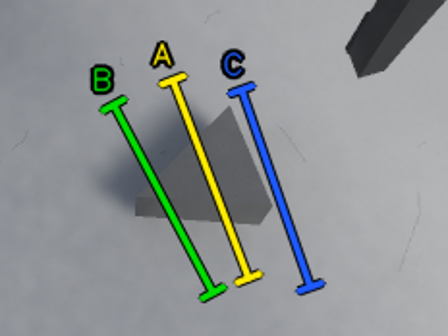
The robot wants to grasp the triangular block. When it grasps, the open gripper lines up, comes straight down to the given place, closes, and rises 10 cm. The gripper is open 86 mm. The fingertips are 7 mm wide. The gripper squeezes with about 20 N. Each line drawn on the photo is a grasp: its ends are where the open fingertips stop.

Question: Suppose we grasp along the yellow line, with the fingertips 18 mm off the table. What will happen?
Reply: It's held firmly, and lifts cleanly.
